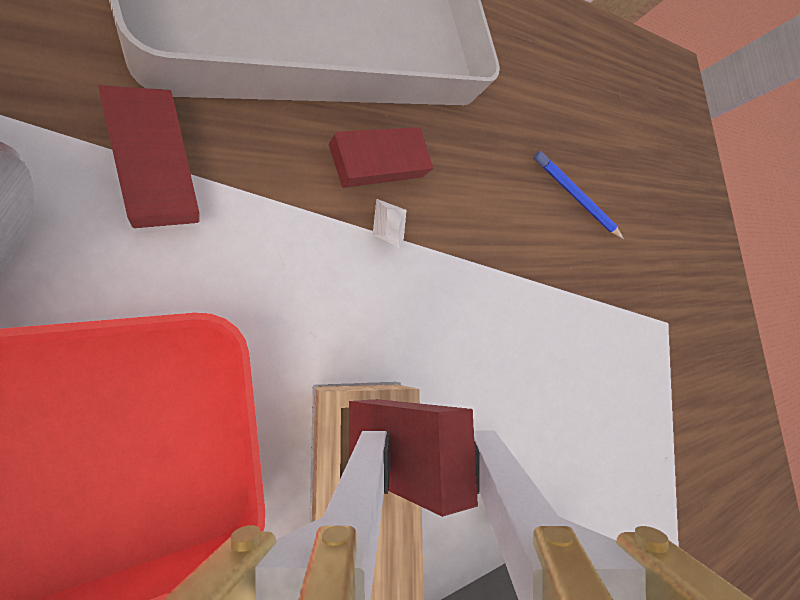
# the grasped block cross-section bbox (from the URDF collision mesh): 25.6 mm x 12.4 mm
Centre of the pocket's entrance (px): [361, 445]
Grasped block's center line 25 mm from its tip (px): [397, 443]
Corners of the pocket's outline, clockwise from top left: [340, 407], [382, 406], [382, 483], [339, 487]
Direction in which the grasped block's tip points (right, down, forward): [-0.54, 0.16, 0.82]
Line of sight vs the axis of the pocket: 15 degrees
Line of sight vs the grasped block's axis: 29 degrees
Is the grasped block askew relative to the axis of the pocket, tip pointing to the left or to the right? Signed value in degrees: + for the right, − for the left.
-18
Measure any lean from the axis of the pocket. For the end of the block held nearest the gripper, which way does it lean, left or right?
right
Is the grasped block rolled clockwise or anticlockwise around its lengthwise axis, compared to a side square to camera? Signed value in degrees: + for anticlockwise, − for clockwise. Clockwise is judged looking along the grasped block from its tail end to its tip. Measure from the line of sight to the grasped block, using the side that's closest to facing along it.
+18
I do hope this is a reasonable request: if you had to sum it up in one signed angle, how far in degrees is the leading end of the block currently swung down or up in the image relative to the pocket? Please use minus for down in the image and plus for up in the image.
-2°
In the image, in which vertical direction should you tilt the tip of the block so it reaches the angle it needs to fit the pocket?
Up
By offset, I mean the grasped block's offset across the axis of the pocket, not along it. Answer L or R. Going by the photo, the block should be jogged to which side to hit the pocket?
R
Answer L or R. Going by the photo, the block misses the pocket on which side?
L
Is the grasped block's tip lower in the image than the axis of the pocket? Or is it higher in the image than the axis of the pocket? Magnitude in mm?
Higher, 5.7 mm
